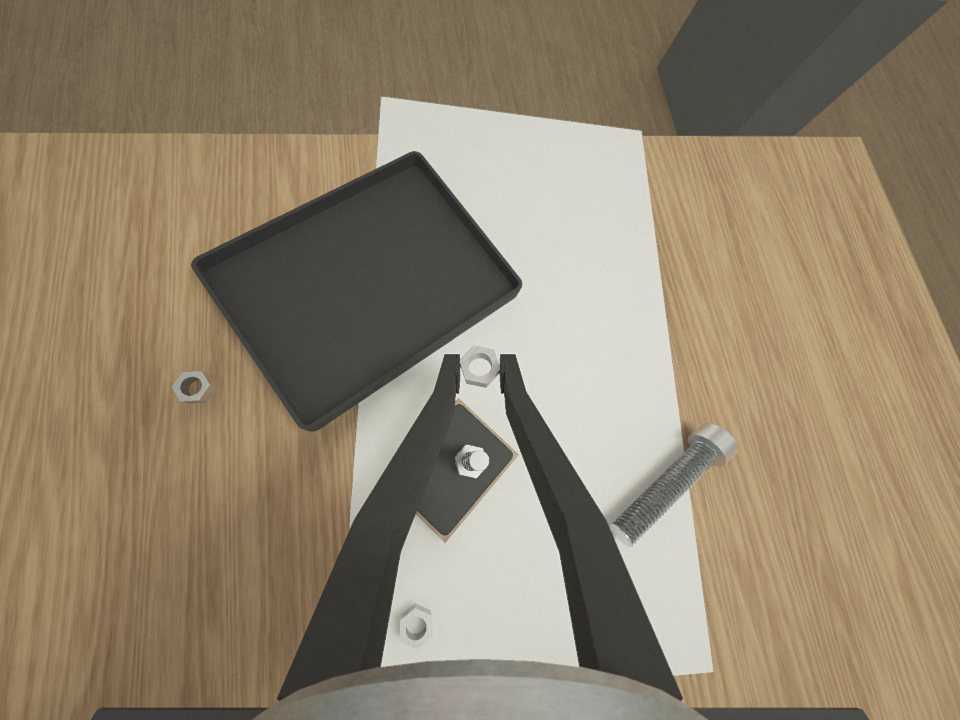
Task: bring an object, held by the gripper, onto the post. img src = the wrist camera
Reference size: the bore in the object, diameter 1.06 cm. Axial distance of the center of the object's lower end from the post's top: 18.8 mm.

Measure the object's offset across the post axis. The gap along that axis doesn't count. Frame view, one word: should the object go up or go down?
down
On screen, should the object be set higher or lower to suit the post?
lower
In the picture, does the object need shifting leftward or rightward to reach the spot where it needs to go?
It needs shifting rightward.
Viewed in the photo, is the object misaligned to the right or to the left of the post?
Left
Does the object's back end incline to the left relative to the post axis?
yes
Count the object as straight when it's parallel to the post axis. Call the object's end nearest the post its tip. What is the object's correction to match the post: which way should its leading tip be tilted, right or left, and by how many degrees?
Left, 8.9 degrees
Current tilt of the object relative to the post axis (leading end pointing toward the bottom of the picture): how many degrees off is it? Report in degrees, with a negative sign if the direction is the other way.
+2.3
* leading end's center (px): [479, 369]
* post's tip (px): [479, 460]
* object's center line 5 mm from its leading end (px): [479, 366]
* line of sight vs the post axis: 8.9 degrees
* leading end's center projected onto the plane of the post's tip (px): [474, 378]
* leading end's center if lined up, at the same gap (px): [486, 460]
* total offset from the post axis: 40.3 mm
